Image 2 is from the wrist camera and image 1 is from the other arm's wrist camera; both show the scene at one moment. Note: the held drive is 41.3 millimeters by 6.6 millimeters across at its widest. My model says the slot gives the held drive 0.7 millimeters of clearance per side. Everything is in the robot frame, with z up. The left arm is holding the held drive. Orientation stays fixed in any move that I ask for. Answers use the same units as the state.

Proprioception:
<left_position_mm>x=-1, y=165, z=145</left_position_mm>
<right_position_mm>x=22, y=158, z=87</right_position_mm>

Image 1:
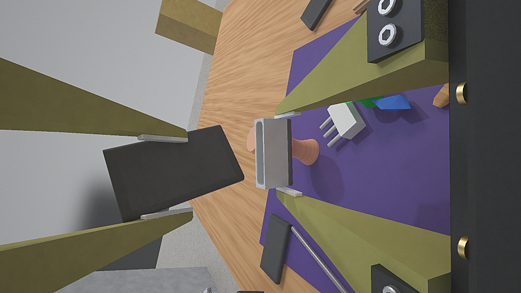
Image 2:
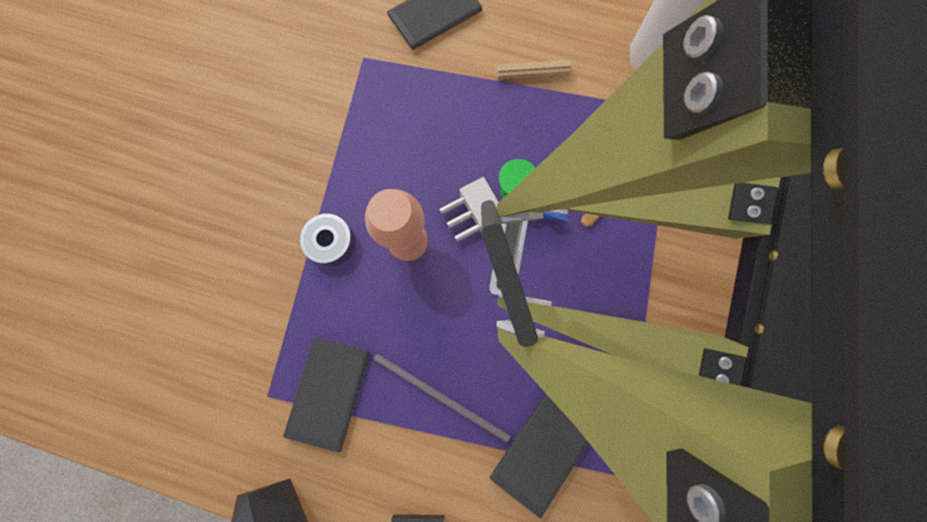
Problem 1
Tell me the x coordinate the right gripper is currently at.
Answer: 22
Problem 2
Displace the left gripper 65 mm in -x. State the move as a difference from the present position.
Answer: x=-65, y=0, z=0
